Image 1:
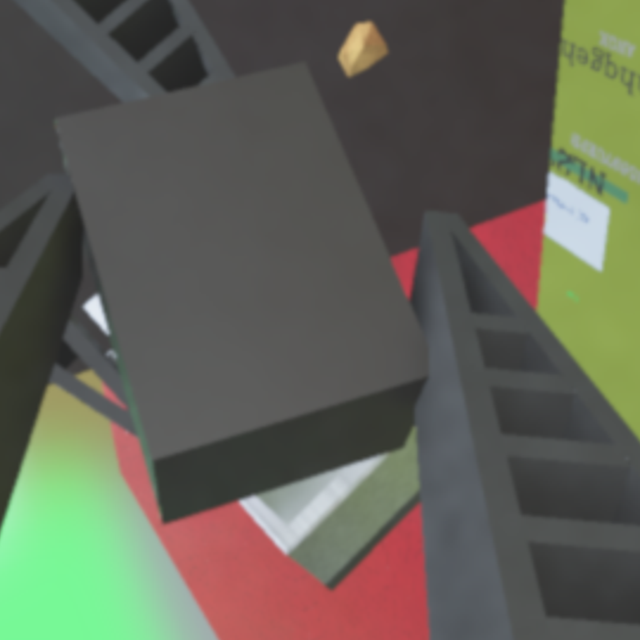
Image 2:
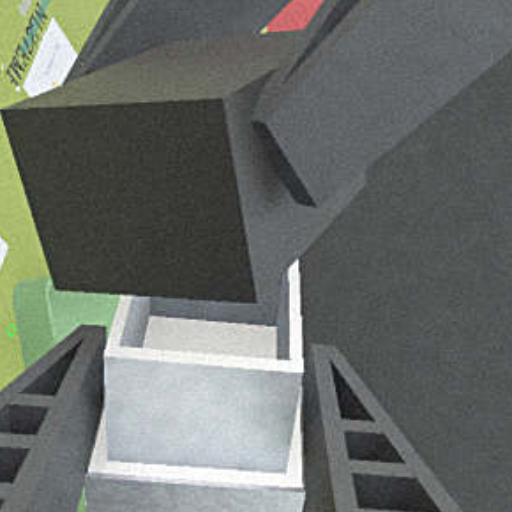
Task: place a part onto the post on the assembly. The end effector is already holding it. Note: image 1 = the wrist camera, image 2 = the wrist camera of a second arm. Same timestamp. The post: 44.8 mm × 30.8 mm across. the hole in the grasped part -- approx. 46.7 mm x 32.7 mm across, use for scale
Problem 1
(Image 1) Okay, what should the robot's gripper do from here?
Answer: Tilt the part's rear end 16° left and 4° down in the image, pivoting on its leading end. Turn it 23° counterclockwise, as seen from its rear end. Move the part 2.0 mm left and 3.9 mm up in the image. Then guide it straight on.
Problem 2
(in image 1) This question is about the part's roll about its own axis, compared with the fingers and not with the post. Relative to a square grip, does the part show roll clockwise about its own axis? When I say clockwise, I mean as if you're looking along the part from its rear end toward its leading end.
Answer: No
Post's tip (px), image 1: (235, 329)
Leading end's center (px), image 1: (233, 332)
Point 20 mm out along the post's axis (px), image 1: (199, 279)
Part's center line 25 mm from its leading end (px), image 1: (236, 252)
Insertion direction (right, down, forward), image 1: [0.20, 0.43, 0.88]
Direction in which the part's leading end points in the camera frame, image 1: [-0.07, 0.49, 0.87]
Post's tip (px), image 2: (213, 285)
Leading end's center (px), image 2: (224, 234)
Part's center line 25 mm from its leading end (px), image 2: (197, 87)
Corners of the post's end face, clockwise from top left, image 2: (143, 217), (297, 232), (302, 372), (103, 355)
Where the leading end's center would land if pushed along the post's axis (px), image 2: (221, 274)
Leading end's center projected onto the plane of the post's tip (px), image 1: (246, 350)
